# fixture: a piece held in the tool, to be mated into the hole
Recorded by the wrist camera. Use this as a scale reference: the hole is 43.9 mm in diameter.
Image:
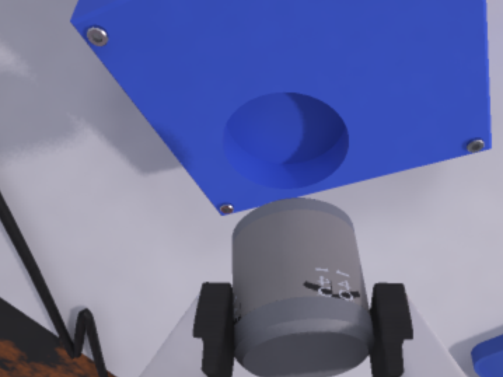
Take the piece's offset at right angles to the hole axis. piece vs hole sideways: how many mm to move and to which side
2.4 mm, left

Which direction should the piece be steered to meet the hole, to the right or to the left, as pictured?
It should be steered to the left.

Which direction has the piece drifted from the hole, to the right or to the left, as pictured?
It has drifted to the right.

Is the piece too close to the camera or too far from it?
Too close

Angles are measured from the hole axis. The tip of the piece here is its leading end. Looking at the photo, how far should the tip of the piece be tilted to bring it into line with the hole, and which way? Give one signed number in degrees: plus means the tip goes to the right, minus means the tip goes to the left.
5°

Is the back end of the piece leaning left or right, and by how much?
Right, 5°
